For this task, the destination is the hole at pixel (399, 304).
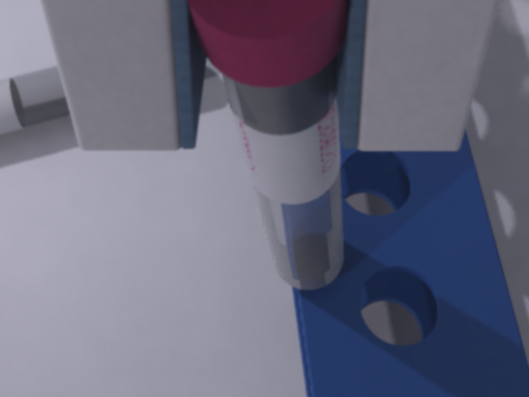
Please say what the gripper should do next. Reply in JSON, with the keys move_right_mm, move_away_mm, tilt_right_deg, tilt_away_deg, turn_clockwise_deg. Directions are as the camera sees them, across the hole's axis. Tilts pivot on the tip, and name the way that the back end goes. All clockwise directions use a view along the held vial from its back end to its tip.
{"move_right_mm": 16.0, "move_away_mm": -3.4, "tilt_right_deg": 4, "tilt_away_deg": 1, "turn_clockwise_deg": 0}
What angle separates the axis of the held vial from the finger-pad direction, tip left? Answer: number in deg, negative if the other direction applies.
-5
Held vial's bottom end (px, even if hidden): [308, 256]
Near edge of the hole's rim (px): [392, 344]
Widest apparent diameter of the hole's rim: 82 px
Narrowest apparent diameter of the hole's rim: 76 px
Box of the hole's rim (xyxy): [360, 266, 439, 345]
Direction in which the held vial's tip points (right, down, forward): [0.10, 0.52, 0.85]
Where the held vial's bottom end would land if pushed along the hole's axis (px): [308, 259]
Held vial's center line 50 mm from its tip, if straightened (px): [316, 119]
